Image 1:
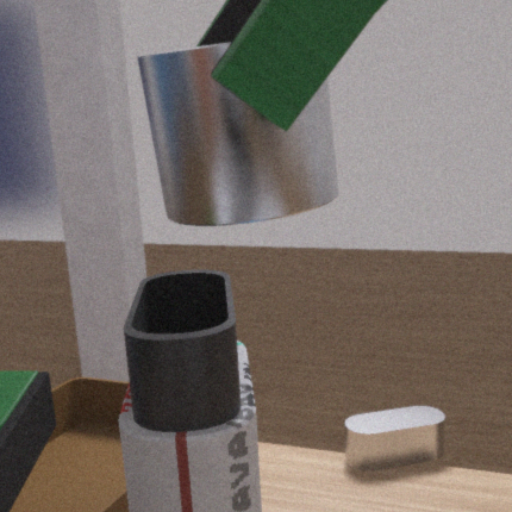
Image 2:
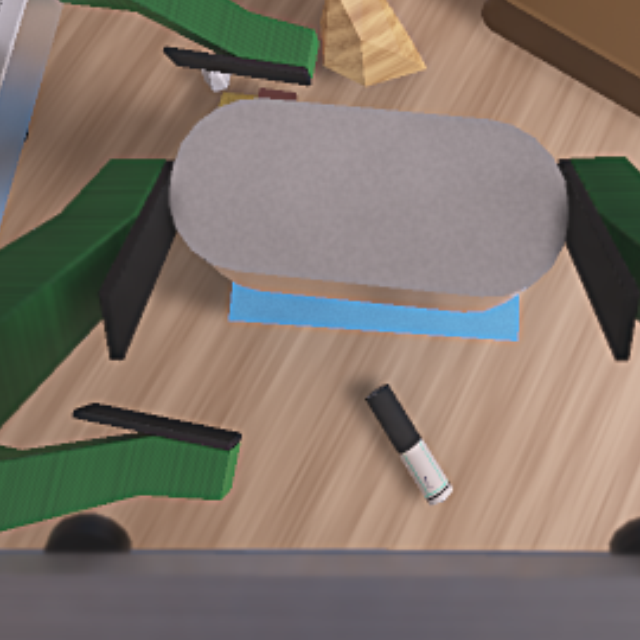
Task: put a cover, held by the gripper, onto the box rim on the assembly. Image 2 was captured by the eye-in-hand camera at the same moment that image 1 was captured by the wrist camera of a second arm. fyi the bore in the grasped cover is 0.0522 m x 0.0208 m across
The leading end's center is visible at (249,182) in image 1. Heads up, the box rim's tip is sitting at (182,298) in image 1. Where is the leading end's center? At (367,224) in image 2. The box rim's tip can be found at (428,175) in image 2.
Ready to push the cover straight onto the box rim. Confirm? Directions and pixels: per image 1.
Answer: Not yet. Tilt the cover's back end 5° right and 4° away from the camera, pivoting on its leading end. Turn it 2° counterclockwise, as seen from its back end. Move the cover 13.6 mm left and 13.3 mm away from the camera. Then guide it straight on.
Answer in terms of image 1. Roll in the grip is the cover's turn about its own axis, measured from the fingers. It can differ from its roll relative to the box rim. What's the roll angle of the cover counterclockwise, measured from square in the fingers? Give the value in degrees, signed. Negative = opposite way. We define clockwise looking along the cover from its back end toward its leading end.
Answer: -6
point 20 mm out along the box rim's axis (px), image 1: (173,195)
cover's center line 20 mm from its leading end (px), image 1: (232,59)
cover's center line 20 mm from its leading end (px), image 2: (367,196)
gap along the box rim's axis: 23.0 mm
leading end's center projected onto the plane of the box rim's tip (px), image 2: (359,237)
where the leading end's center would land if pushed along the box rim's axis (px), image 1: (257,312)
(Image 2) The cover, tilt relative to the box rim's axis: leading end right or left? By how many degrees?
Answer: right, 4°
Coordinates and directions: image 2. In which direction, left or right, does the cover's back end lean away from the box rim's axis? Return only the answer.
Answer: left
